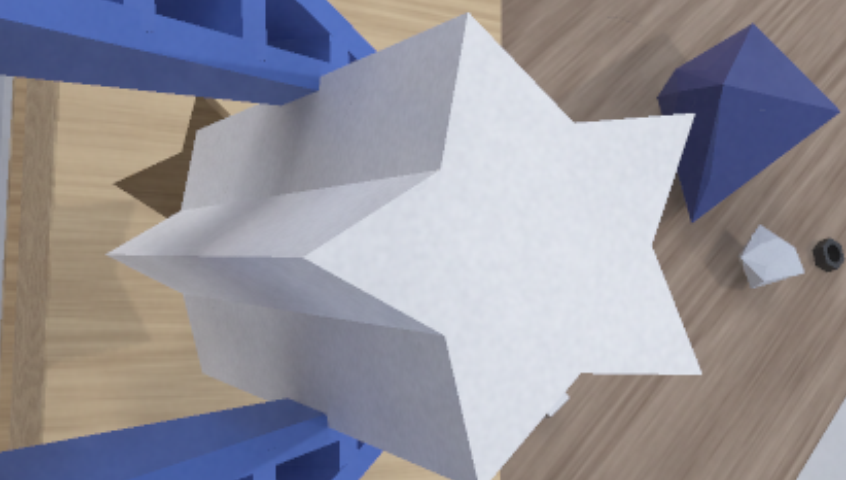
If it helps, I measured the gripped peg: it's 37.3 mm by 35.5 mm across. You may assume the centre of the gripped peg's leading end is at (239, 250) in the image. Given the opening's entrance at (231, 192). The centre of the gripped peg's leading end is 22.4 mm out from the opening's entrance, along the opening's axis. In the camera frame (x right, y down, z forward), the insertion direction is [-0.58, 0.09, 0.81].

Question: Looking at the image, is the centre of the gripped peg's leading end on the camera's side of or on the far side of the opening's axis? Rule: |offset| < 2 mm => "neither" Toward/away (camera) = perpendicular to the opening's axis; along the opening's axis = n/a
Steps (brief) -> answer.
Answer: Tip at (239, 250), opening at (231, 192)
Gap along the axis ≈ 22.4 mm
Pushed straight in, it lands at (195, 259)
Its miss has a component of 53.6 px towards the camera
Scale that way ≈ 5.65 px/mm
Offset = 53.6 / 5.65 = 9.5 mm
Answer: camera's side

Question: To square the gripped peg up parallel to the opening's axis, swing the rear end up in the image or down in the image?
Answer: up

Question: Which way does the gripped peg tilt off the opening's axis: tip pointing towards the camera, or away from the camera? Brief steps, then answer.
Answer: If it were straight, the gripped peg would be seen about 19° from end-on
It's seen about 14° from end-on
Its rear end leans 19 - 14 = 5° towards the camera, so its tip points away from the camera
Answer: away

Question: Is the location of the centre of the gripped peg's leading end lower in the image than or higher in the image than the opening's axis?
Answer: lower

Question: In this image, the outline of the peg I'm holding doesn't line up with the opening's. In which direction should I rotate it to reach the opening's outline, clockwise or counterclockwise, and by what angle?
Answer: Clockwise, 4°.

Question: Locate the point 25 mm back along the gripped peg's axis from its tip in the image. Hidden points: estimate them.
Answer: (285, 250)

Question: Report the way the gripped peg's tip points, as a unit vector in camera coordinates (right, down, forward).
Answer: [-0.51, 0.02, 0.86]

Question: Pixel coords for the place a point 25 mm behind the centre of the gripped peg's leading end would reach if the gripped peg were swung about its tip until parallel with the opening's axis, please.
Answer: (300, 237)
